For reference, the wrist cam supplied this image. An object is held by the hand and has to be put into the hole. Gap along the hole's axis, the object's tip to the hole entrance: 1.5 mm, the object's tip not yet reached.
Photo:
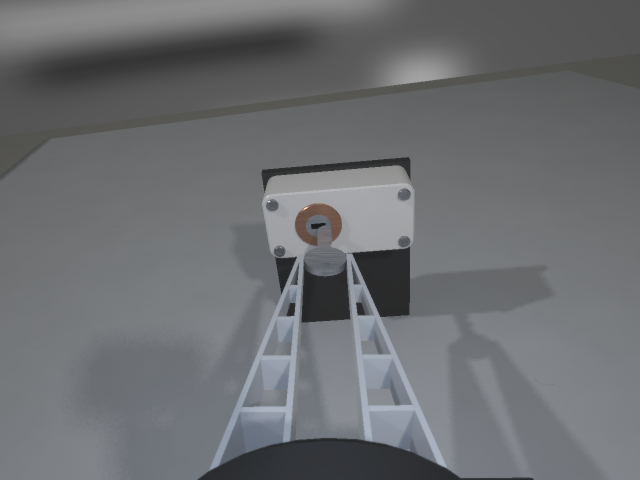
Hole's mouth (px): x=318, y=226
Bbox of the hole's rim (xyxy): [310, 222, 326, 229]
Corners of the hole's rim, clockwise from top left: x=310, y=223, x=325, y=222, x=326, y=228, x=311, y=229
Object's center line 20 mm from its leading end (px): x=325, y=247
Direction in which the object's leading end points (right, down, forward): [0.00, -0.50, 0.87]
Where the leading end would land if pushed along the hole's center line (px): x=324, y=226
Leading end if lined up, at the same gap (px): x=318, y=227
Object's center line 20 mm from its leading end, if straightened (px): x=325, y=247
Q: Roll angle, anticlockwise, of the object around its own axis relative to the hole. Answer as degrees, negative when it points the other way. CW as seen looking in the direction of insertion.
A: -4
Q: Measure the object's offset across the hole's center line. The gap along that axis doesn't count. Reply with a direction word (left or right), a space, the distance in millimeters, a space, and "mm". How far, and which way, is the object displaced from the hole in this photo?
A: right 3.3 mm
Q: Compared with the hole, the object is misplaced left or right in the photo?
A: Right
